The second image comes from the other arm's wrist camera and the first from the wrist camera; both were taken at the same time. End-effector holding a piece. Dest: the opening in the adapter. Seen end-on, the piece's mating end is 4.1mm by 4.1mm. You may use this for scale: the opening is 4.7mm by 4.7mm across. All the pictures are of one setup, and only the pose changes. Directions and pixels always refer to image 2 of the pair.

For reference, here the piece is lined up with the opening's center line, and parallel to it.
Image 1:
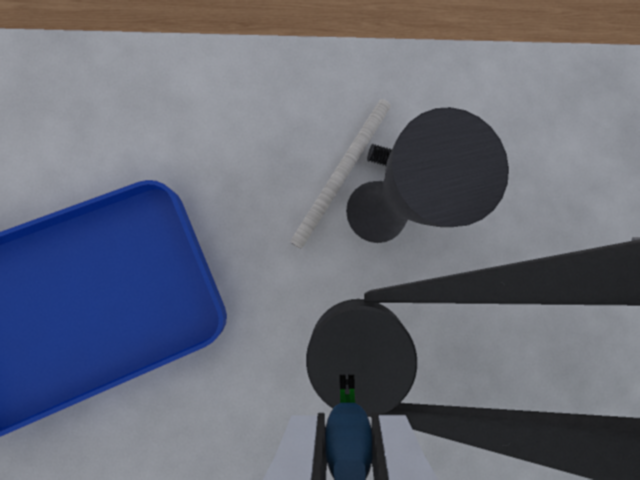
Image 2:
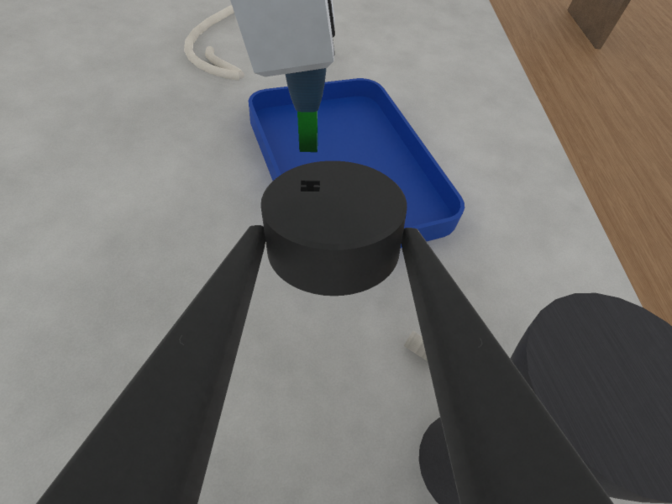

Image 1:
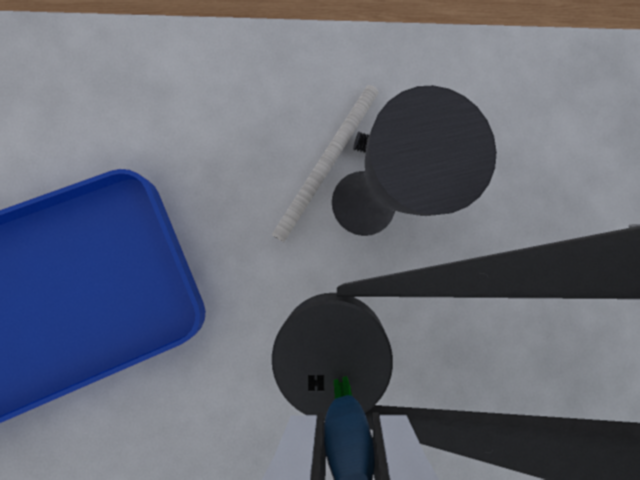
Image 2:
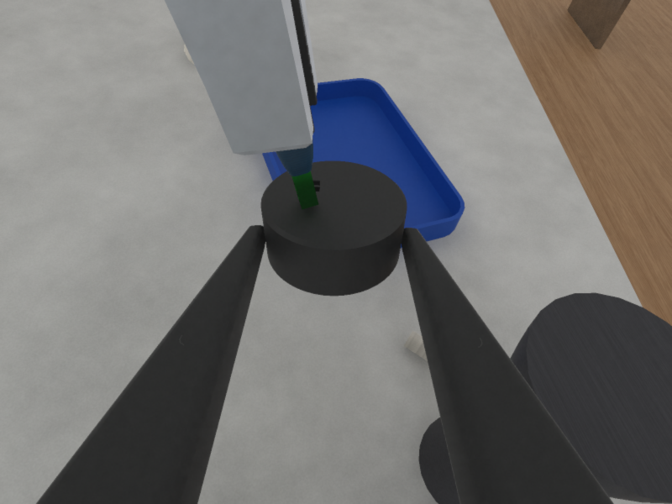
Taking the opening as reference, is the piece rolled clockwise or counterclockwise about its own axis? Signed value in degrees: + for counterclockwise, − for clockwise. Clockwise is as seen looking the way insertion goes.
+15
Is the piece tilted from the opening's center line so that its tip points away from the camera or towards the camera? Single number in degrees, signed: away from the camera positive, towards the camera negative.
+3
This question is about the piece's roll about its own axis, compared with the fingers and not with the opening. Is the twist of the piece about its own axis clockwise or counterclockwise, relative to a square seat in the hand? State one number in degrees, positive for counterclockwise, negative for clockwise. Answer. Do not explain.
+15
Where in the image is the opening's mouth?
(310, 185)

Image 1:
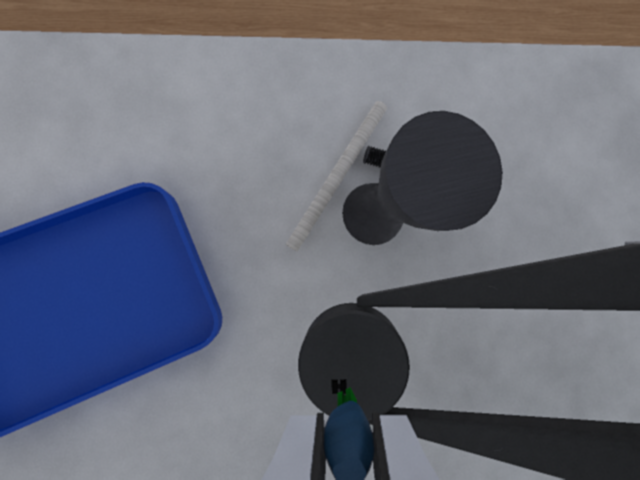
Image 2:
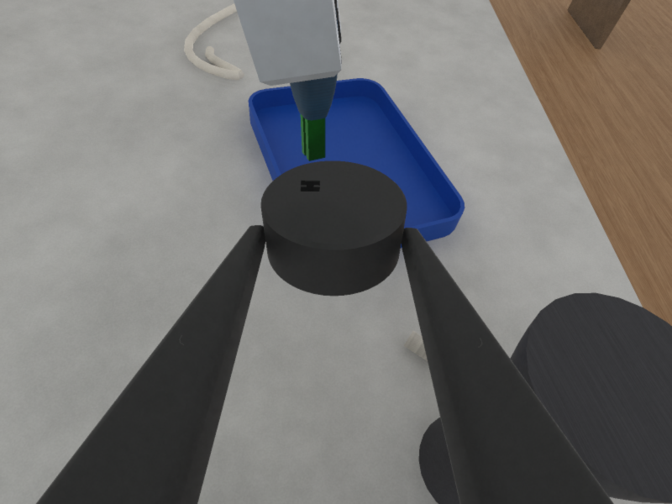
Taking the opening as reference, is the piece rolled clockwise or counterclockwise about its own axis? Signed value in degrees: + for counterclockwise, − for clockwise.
+25
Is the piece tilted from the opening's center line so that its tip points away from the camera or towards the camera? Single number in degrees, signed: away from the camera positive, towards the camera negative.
0
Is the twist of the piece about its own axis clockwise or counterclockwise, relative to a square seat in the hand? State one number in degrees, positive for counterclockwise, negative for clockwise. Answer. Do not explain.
+25
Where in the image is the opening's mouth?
(310, 185)

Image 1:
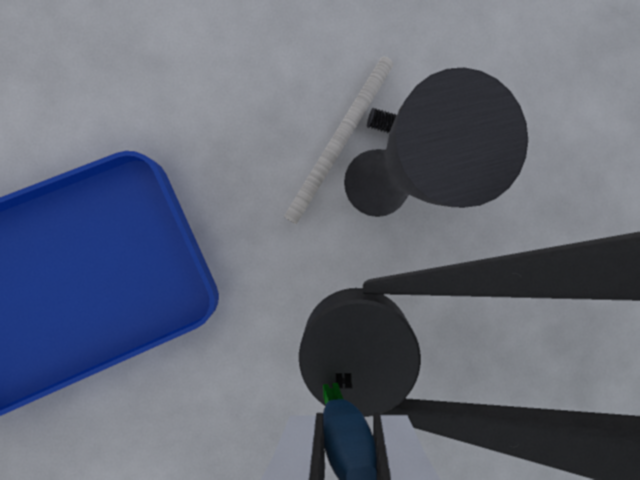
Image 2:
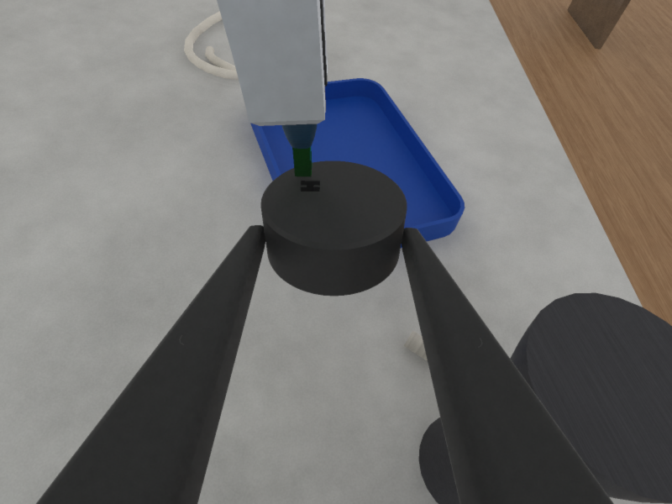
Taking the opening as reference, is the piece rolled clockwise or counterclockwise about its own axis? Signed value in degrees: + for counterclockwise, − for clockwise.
0
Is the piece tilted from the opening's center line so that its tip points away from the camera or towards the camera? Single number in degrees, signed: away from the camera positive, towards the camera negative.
+12
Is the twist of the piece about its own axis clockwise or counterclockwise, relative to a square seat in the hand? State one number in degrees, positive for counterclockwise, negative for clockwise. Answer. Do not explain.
0
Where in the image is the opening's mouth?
(310, 185)
